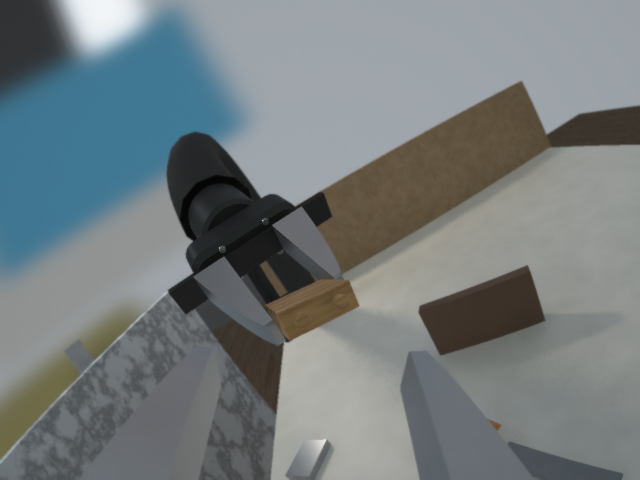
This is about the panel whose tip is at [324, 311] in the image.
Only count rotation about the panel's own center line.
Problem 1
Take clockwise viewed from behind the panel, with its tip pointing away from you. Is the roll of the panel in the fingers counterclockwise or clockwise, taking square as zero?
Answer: Counterclockwise
